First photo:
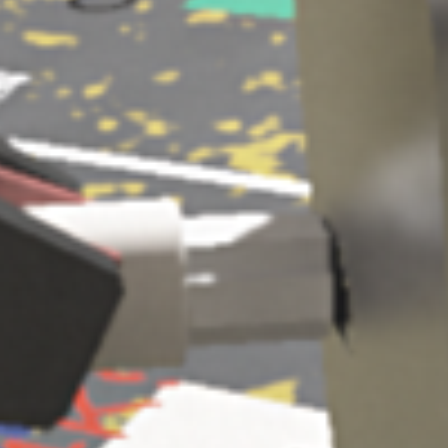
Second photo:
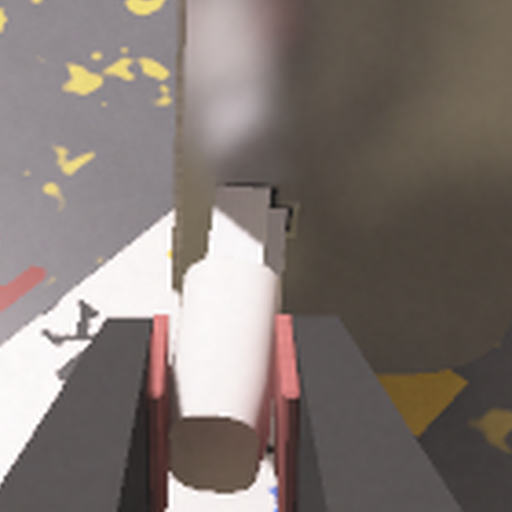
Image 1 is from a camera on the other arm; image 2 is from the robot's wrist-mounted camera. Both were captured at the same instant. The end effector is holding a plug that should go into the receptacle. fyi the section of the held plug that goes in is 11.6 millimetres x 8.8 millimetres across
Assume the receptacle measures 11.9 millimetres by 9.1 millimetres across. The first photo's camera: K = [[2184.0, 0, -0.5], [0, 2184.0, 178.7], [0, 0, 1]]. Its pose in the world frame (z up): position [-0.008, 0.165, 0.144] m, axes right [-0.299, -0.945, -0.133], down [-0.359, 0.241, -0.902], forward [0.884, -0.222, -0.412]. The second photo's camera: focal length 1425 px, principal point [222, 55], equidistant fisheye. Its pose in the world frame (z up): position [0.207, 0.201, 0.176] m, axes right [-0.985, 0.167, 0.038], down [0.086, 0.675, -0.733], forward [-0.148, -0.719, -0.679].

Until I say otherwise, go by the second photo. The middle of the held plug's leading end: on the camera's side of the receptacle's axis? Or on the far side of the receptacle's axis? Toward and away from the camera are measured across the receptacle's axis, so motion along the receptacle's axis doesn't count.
Camera's side
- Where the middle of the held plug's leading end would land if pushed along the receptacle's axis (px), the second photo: [243, 213]

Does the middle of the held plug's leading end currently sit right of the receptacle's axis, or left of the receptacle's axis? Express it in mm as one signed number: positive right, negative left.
-1

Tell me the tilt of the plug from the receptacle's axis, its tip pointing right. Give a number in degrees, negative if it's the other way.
+5

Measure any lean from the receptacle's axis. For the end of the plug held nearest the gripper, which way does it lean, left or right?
left
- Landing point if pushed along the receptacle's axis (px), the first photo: [333, 273]
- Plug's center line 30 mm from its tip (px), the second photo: [220, 401]

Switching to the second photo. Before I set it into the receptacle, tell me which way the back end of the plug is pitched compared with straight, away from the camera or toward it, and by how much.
Toward the camera by 5°

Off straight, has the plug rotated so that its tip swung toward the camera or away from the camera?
Away from the camera
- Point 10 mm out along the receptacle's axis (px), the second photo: [248, 279]
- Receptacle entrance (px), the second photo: [247, 218]
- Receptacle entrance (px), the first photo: [335, 284]
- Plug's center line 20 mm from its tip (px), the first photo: [132, 286]
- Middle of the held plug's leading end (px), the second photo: [243, 218]
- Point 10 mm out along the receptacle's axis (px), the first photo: [241, 302]
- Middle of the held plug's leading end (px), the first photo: [324, 274]

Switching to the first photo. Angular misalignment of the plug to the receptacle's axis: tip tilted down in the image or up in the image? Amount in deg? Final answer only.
Down, 7 degrees
